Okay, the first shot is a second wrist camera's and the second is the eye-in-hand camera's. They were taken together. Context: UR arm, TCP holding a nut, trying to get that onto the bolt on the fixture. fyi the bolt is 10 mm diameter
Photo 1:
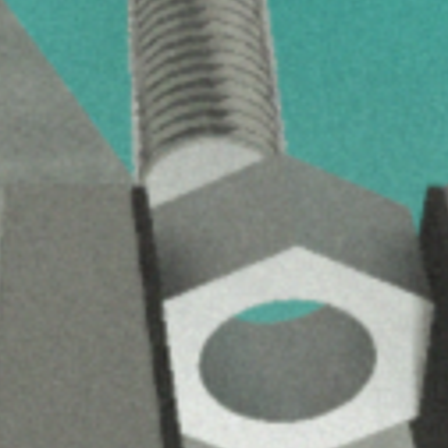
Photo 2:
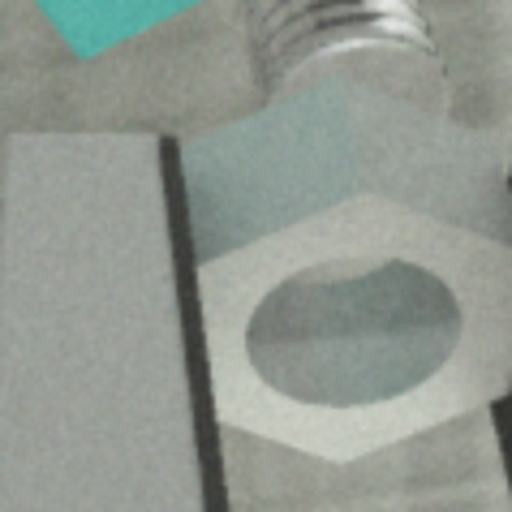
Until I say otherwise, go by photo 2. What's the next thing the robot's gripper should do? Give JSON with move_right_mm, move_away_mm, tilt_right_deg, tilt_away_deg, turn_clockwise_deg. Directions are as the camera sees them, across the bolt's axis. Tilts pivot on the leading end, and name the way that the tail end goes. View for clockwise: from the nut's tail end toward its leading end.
{"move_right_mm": 3.1, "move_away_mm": 0.4, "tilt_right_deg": 2, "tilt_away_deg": 1, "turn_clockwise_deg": 0}
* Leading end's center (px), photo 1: [270, 262]
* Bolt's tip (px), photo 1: [213, 197]
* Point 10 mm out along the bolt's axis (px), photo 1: [222, 305]
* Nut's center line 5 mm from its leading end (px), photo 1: [279, 320]
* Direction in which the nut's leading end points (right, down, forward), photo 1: [0.02, -0.59, 0.81]
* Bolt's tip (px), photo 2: [359, 111]
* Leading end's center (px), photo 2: [325, 210]
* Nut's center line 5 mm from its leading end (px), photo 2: [341, 281]
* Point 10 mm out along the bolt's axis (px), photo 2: [401, 247]
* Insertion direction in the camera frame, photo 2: [-0.06, -0.60, 0.80]
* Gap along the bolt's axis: 6.6 mm
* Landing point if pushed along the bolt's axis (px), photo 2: [300, 122]
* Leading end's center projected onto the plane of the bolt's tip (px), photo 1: [262, 192]
